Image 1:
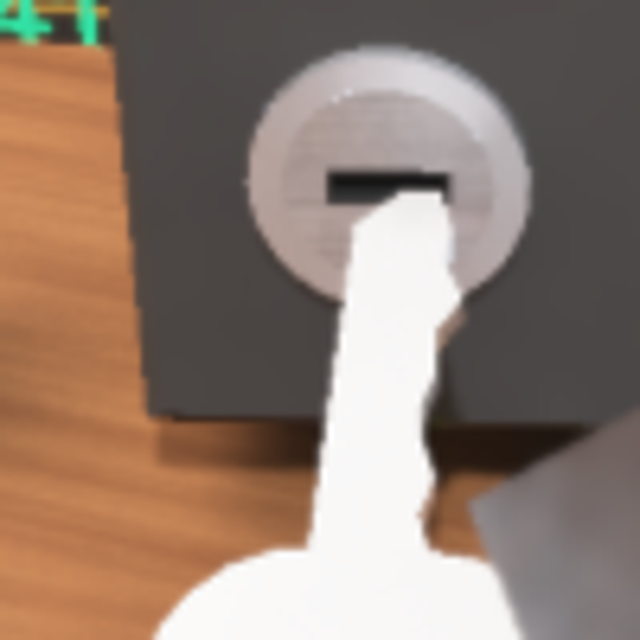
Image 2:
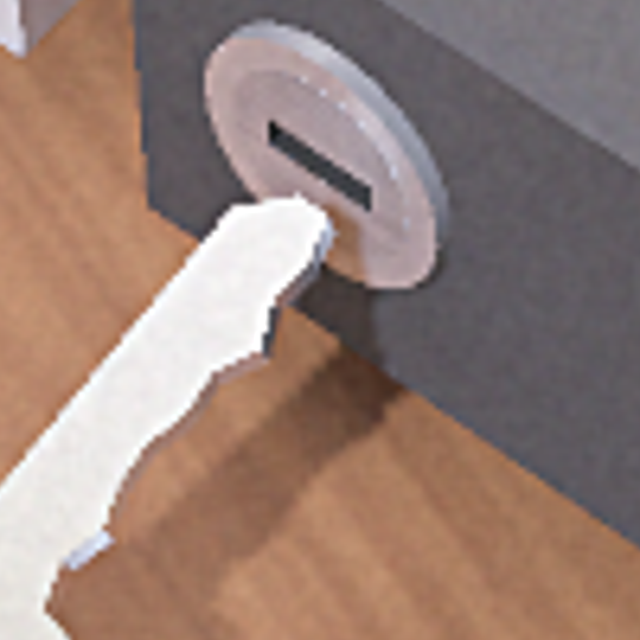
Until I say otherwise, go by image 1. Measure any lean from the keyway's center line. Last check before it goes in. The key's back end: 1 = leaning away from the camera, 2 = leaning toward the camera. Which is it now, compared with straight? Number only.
1
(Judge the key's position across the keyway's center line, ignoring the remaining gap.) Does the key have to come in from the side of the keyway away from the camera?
No
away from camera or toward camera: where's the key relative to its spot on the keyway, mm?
toward camera, 1 mm
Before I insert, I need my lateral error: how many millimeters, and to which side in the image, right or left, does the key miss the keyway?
2 mm, right
